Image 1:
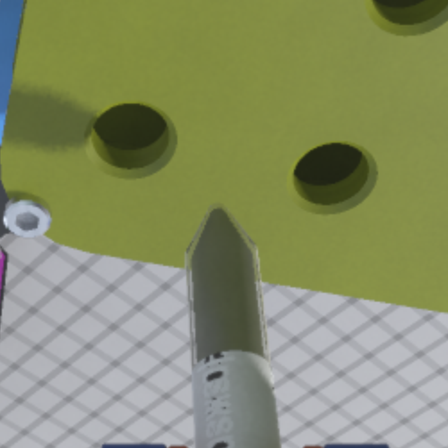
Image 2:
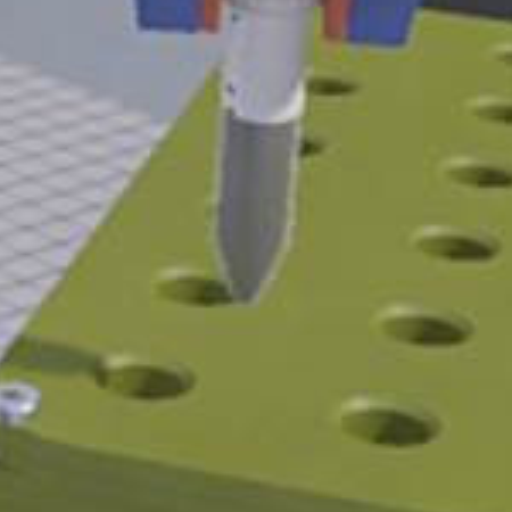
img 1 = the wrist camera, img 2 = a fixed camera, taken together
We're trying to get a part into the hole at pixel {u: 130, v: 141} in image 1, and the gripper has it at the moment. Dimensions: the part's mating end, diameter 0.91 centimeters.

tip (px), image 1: (217, 208)
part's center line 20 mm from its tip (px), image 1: (227, 329)
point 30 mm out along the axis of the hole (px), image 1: (134, 285)
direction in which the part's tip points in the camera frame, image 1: [0.00, -0.76, 0.65]
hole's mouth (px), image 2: (142, 376)
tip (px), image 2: (244, 304)
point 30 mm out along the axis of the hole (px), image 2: (161, 138)
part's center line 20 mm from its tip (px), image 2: (257, 153)
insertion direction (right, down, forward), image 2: [-0.06, 0.97, 0.24]
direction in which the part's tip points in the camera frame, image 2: [-0.04, 0.93, 0.38]
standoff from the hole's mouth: 11.6 mm
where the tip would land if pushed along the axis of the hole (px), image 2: (236, 395)
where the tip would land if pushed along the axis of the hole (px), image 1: (210, 158)
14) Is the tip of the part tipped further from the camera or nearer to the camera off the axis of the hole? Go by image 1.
nearer
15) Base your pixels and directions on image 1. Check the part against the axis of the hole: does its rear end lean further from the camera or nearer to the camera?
further
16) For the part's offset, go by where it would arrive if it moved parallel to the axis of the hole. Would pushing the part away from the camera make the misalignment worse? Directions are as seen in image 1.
Yes
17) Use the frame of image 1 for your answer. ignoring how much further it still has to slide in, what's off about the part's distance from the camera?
it's too far
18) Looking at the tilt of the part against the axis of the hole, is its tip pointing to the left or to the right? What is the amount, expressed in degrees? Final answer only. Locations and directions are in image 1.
1° right
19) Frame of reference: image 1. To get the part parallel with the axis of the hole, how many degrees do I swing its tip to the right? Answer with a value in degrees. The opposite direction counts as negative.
-1
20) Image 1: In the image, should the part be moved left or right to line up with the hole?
Left
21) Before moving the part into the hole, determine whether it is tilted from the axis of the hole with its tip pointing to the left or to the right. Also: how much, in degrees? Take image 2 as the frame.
0°
